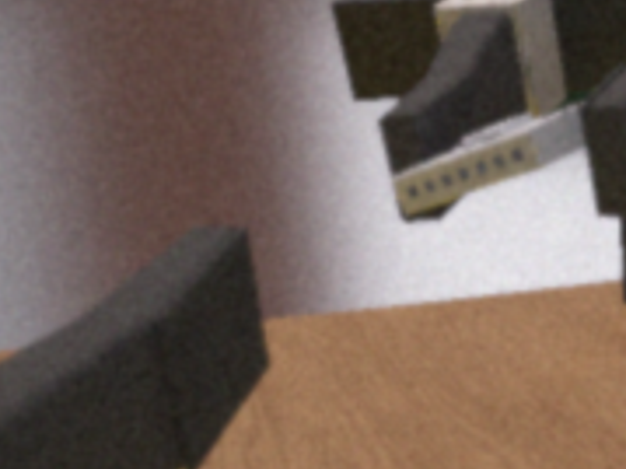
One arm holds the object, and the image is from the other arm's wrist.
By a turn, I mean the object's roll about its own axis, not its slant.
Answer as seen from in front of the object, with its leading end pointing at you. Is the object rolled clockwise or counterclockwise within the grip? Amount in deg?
17° counterclockwise
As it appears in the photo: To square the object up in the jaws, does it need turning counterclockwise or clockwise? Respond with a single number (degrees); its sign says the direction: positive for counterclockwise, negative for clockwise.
-17
